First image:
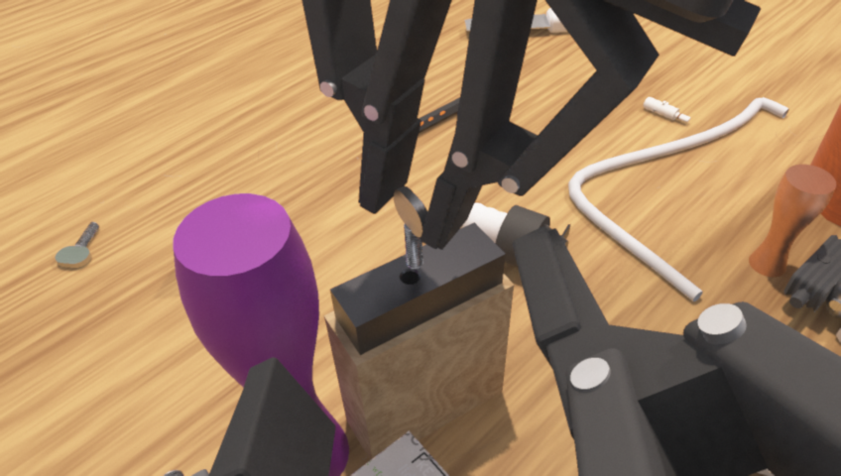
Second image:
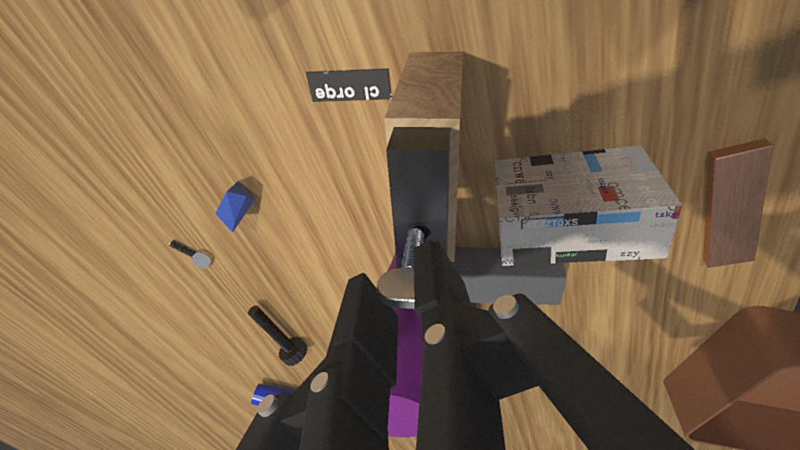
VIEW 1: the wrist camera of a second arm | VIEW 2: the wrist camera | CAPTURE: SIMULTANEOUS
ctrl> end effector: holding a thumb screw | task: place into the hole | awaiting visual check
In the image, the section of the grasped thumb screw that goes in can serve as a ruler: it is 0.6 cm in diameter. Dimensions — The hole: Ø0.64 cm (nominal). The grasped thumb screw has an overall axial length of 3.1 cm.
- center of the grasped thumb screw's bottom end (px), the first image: (414, 263)
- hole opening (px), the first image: (410, 276)
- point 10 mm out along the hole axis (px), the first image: (408, 257)
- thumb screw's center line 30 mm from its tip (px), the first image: (411, 199)
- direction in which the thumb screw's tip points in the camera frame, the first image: [0.03, 0.70, 0.71]
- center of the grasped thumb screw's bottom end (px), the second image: (415, 234)
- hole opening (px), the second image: (421, 233)
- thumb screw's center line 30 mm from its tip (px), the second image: (405, 300)
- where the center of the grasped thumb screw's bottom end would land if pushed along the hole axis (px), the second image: (417, 227)
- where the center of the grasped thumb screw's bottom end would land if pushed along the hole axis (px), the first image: (415, 270)
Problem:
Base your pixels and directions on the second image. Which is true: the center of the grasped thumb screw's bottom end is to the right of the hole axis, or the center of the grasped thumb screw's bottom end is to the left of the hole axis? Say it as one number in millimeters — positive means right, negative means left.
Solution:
-1.8
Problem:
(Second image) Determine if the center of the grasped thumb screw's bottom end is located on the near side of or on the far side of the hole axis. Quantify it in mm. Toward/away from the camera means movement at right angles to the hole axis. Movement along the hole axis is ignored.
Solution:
near side, 2.6 mm
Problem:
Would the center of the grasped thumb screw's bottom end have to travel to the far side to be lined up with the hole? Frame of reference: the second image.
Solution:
yes
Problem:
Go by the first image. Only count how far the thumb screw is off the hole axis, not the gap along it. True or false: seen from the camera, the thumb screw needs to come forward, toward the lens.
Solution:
True
